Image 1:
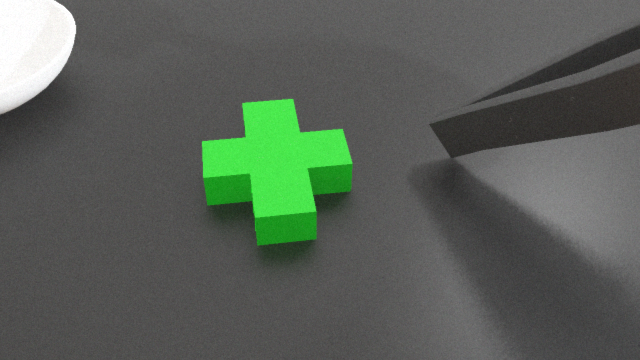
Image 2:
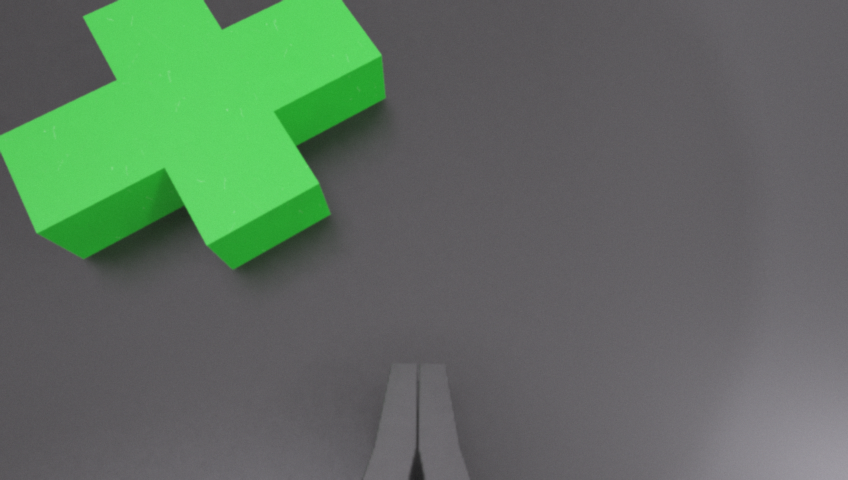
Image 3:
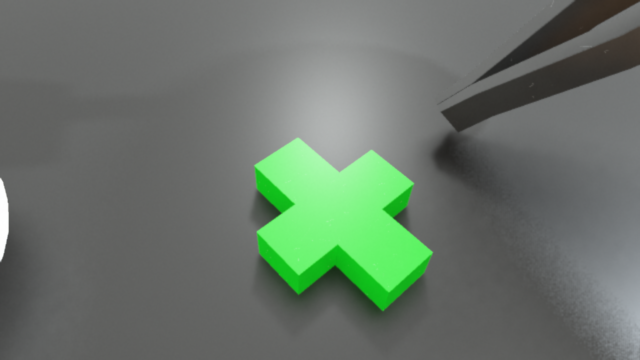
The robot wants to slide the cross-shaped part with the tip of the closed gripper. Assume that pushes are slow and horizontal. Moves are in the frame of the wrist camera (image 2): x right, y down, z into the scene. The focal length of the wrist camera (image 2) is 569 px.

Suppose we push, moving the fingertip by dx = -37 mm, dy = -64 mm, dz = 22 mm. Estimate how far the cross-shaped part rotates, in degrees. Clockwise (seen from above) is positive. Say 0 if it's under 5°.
-14
